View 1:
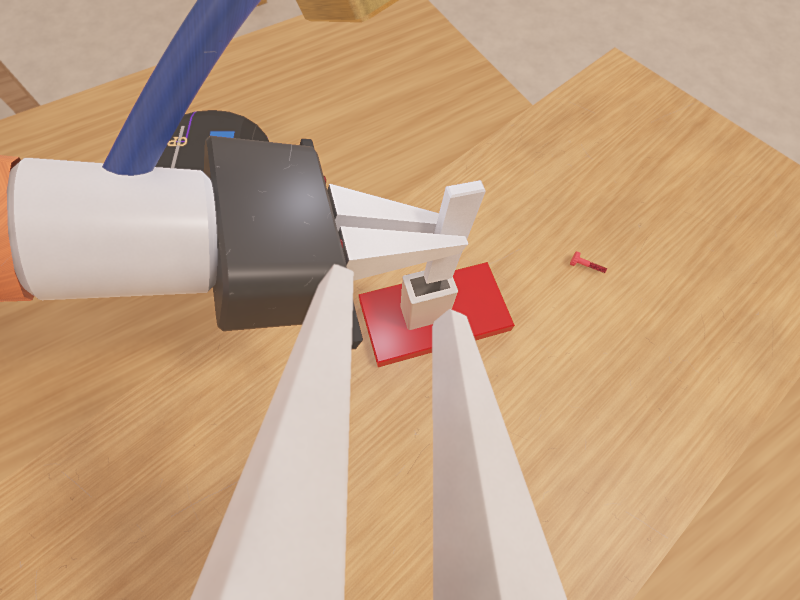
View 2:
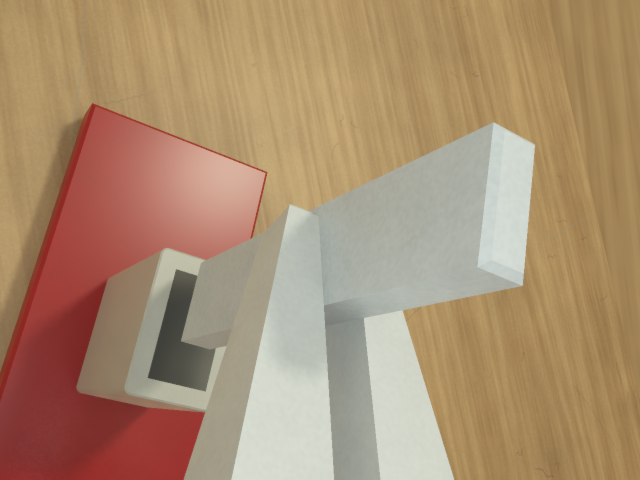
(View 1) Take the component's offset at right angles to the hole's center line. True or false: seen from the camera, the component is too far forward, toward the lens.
False
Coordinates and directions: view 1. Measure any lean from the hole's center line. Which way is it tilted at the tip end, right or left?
left
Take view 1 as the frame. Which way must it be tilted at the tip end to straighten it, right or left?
right
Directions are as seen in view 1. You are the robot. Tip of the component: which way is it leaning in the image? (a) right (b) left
b
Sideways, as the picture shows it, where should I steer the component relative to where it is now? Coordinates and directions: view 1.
Further left
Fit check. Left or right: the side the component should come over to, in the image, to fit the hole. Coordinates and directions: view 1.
Left
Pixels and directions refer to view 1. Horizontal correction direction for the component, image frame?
left
